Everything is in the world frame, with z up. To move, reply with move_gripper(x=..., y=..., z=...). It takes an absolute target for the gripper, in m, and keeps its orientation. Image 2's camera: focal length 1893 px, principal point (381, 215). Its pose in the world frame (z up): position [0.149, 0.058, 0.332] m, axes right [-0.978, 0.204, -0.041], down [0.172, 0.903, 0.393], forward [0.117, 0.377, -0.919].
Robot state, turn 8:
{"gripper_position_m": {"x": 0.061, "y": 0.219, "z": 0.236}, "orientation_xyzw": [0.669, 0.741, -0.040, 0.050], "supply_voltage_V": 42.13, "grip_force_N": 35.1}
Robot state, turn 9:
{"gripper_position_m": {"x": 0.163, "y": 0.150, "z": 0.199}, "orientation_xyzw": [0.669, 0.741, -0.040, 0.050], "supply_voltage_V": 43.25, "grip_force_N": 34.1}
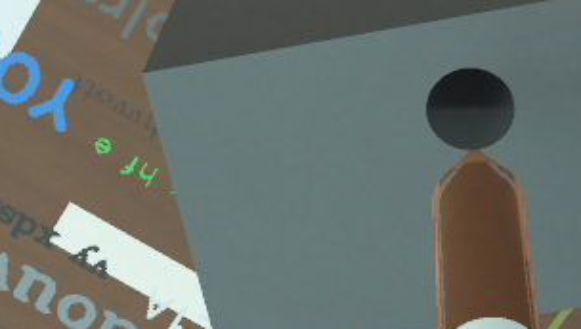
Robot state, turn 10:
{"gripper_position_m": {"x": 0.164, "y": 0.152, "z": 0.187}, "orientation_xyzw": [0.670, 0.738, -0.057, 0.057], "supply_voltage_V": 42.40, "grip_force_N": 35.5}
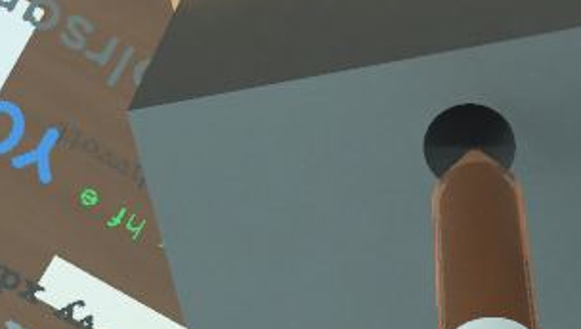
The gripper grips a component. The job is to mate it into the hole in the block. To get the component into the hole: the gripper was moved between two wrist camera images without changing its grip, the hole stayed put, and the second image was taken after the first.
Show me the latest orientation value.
[0.670, 0.738, -0.057, 0.057]
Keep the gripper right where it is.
move_gripper(x=0.164, y=0.152, z=0.187)
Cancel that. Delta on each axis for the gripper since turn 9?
{"x": 0.001, "y": 0.002, "z": -0.012}
